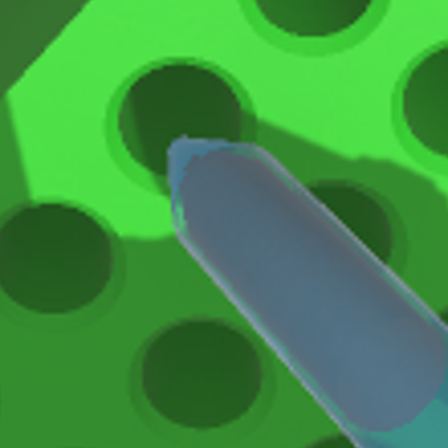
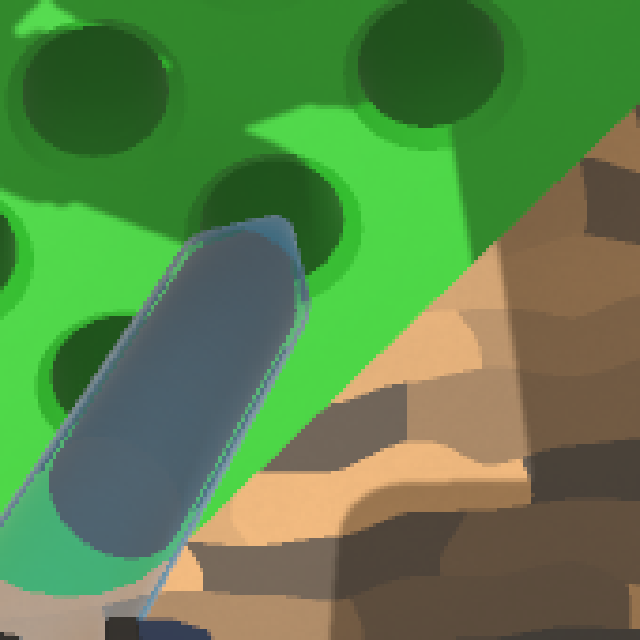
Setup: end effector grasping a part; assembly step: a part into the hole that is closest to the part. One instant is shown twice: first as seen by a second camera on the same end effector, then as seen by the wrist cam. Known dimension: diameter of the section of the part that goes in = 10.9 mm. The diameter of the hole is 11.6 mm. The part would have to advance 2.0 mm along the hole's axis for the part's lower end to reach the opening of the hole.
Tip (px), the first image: [181, 151]
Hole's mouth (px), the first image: [180, 127]
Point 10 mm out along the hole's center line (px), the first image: [183, 180]
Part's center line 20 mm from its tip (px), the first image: [283, 259]
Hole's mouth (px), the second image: [273, 231]
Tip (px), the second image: [277, 230]
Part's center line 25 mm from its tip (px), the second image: [175, 398]
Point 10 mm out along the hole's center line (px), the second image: [289, 299]
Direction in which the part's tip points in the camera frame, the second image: [0.39, -0.33, 0.86]
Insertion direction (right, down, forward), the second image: [0.00, -0.37, 0.93]
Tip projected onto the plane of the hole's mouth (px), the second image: [274, 217]
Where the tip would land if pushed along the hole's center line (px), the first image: [180, 140]
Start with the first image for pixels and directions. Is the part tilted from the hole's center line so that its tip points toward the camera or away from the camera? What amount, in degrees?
2° toward
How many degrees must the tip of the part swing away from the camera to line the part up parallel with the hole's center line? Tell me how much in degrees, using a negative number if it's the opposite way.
2
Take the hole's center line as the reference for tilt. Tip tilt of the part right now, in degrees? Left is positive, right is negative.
+23°
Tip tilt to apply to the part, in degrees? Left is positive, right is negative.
-23°
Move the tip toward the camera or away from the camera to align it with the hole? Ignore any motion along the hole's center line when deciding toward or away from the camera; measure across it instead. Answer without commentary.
Toward
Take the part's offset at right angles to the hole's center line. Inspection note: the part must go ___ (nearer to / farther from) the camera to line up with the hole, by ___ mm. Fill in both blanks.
Nearer to, 1.3 mm
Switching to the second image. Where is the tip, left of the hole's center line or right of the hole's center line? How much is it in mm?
0.3 mm right
